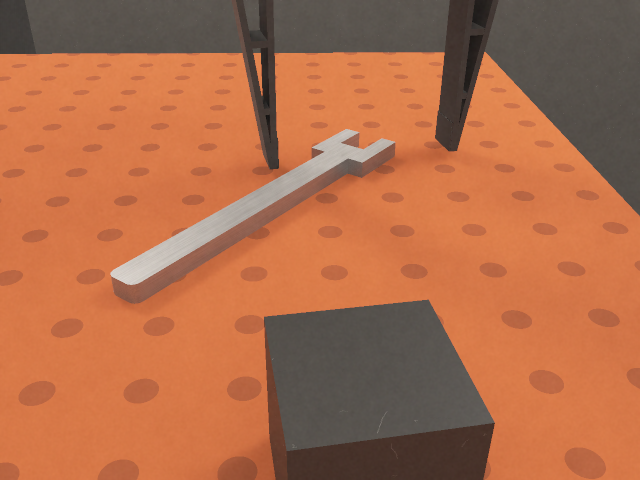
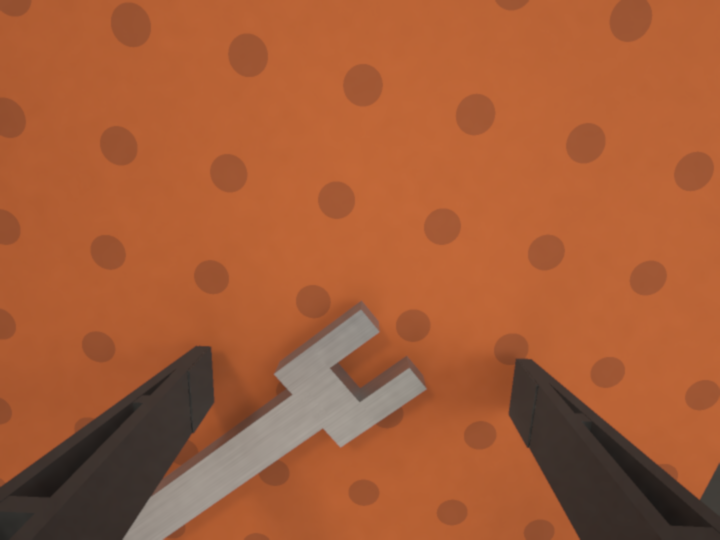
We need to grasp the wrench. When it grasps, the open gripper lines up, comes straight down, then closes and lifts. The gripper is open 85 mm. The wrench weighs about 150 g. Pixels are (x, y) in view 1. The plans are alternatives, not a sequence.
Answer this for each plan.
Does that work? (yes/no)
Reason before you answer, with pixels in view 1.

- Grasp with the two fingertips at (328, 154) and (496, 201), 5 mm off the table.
Way in: a finger hits the wrench at (338, 144).
Answer: no

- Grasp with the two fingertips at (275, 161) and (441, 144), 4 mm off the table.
Way in: clear.
The fingers overlap it by 4 mm from their tips.
Width at the pads: 41 mm
Once gripped, the pads press on it head-on.
Weight: about 150 g
Center of mass: (281, 194), 53 mm horizontally from the middle of where it's gripped
The pads can hold that.
Answer: yes
